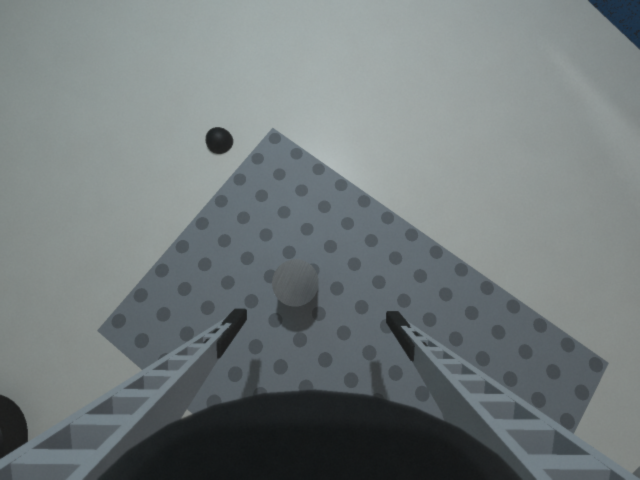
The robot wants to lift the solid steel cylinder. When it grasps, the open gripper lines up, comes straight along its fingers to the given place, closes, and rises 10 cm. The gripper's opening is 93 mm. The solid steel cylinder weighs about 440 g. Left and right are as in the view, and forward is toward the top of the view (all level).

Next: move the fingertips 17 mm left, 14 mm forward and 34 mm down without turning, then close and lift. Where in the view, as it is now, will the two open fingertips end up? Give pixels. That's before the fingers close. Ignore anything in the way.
(239, 290) and (353, 292)

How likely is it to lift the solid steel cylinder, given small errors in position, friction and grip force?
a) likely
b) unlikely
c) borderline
b

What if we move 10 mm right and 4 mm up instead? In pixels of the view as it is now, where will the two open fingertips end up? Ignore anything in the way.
(260, 315) and (402, 317)

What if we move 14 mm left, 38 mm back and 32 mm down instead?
(238, 360) and (359, 361)
